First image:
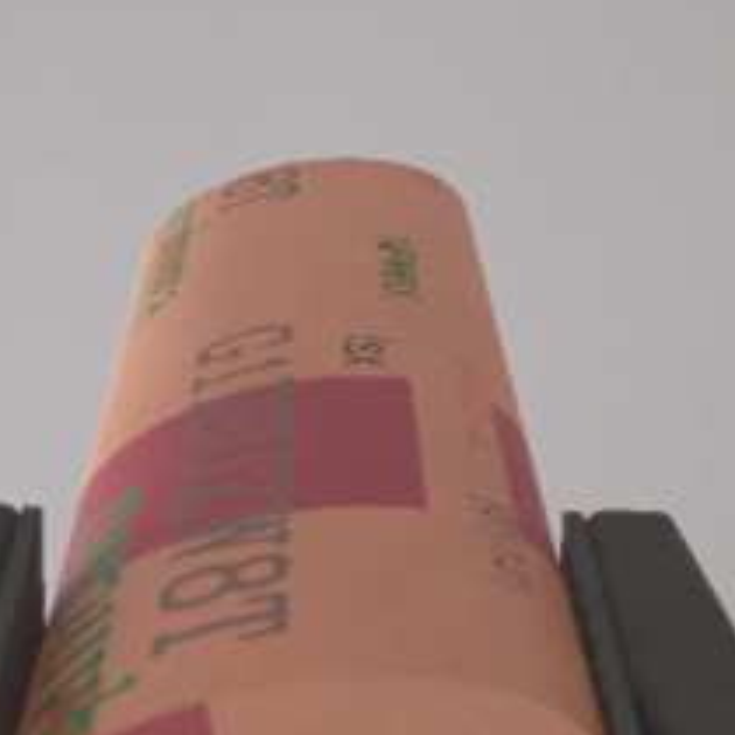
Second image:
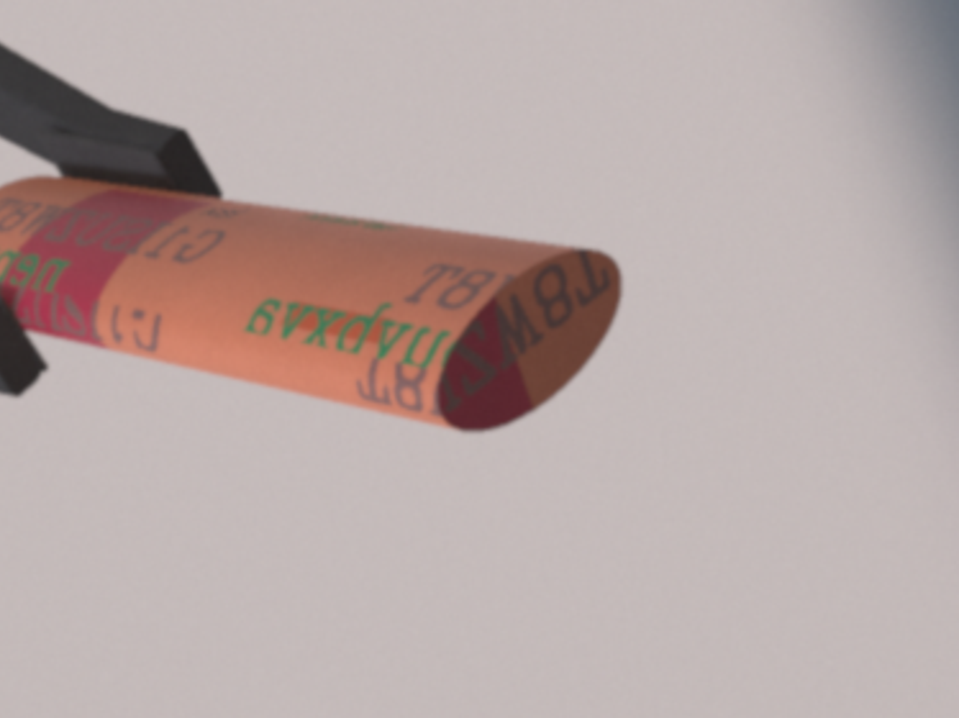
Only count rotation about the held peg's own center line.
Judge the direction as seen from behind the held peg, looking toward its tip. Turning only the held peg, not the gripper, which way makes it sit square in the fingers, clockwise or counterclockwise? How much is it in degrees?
Clockwise, 11°
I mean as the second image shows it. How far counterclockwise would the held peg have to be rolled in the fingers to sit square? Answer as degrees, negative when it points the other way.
+11
